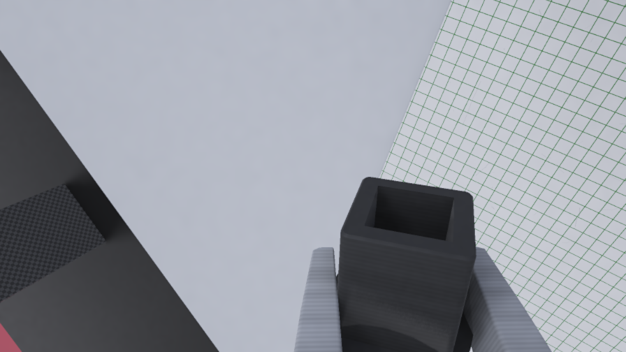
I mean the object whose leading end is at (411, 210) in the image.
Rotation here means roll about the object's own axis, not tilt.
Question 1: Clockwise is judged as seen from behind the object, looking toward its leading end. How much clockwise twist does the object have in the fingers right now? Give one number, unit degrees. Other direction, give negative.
-19
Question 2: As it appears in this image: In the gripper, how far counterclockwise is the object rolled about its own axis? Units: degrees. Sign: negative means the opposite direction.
-19
